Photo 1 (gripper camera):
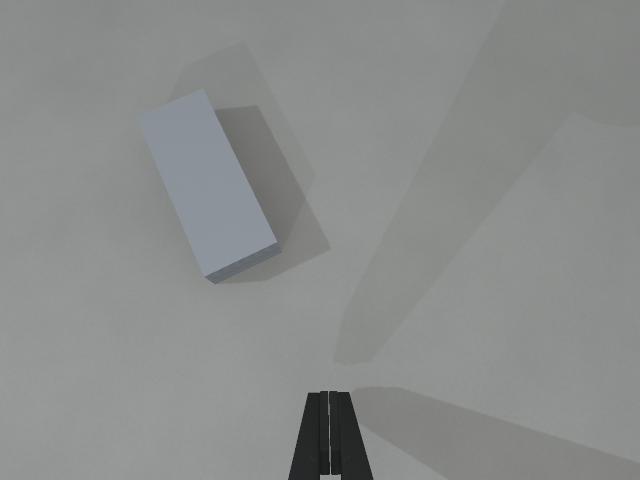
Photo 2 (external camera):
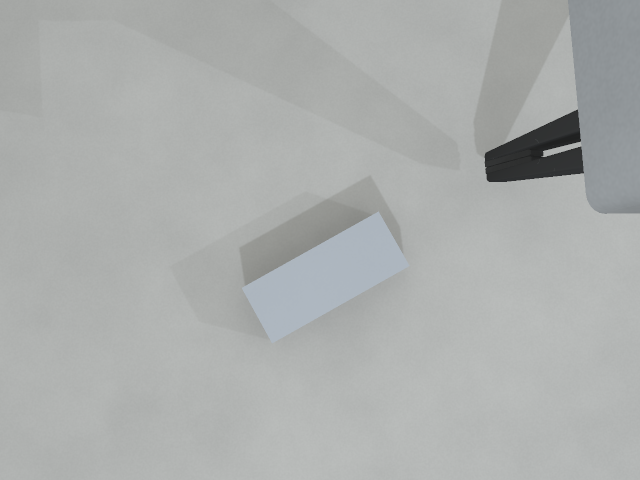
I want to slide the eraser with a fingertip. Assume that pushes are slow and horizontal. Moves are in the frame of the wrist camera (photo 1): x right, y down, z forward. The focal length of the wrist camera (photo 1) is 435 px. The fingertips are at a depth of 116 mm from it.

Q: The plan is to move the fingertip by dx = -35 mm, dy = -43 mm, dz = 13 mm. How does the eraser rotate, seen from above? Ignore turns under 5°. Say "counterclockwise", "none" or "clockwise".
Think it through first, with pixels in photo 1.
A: The push goes from (328, 401) to (208, 240).
In photo 1, it goes mostly up.
The center of mass is at (208, 184).
The push's line passes left of the center of mass.
Pushing up, left of the center of mass, turns it clockwise.
Answer: clockwise

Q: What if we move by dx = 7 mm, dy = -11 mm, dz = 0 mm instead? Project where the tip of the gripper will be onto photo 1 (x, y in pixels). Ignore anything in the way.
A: (356, 359)
